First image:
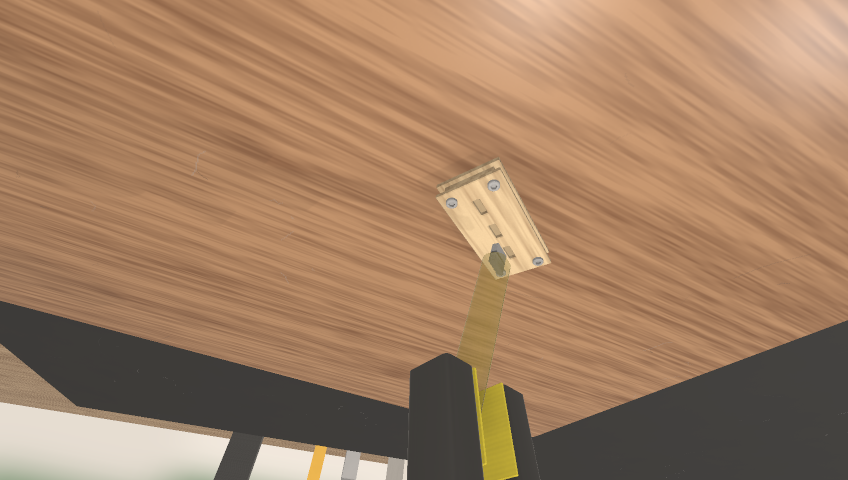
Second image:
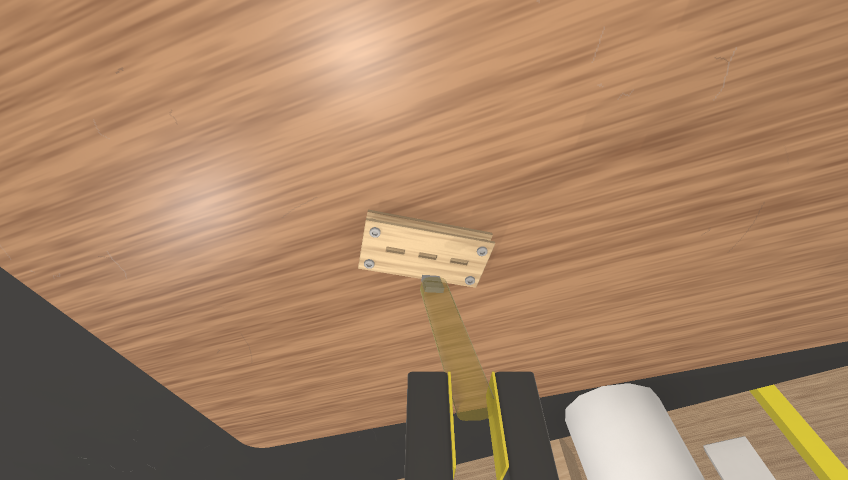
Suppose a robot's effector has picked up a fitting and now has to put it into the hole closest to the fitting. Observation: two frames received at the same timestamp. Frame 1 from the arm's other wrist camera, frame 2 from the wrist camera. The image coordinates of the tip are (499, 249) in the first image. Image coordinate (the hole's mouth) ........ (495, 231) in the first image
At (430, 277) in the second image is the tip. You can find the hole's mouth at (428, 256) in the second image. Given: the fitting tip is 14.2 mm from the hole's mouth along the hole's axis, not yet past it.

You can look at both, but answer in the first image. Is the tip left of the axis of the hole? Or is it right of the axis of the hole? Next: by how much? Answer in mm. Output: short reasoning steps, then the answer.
Tip at (499, 249), hole at (495, 231)
Gap along the axis ≈ 14.2 mm
Pushed straight in, it lands at (497, 228)
Its miss has a component of 2.6 px right
Scale that way ≈ 2.07 px/mm
Offset = 2.6 / 2.07 = 1.3 mm
Answer: right, 1.3 mm
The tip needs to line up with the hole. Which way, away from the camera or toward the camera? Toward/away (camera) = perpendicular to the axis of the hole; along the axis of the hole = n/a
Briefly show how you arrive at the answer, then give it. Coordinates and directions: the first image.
The first image: tip at (499, 249), hole at (495, 231)
The second image: tip at (430, 277), hole at (428, 256)
Let g be the gap along the axis, d the offset away from the first image's camera, and s the offset to the right in the first image
s ≈ 1.2 mm
In the first image it looks 8.6 mm out along the axis: 0.69 g + 0.72 d = 8.6
In the second image it looks 10.5 mm out along the axis: 0.63 g - 0.45 d + 0.63 s = 10.5
Solving: g = 14.2 mm, d = -1.7 mm
Answer: away
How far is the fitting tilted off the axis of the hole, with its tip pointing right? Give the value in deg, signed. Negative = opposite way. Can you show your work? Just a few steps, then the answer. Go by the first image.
Tip at (499, 249)
50 mm back along its center line: (477, 343)
If it were straight, that would be at (508, 348)
The difference has a component of 30.5 px left
At about 2.74 px/mm, that's 30.5 / 2.74 = 11.1 mm
Its back end leans asin(11.1 / 50) = 13° that way, so its tip points right
Answer: 13
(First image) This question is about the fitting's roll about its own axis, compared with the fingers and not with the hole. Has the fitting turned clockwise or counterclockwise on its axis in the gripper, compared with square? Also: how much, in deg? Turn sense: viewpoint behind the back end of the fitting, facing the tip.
clockwise, 11 deg
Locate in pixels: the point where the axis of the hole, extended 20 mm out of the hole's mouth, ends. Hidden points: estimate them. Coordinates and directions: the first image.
(498, 261)
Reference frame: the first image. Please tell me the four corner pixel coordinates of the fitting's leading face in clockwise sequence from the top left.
(493, 243), (498, 242), (506, 255), (500, 256)
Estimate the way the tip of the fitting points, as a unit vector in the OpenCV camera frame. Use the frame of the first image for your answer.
[0.30, -0.69, 0.66]
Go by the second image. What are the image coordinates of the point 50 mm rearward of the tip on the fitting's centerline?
(455, 347)
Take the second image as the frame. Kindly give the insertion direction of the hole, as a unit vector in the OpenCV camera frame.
[-0.01, -0.60, 0.80]
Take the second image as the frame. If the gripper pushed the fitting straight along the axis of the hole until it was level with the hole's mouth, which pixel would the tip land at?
(429, 259)
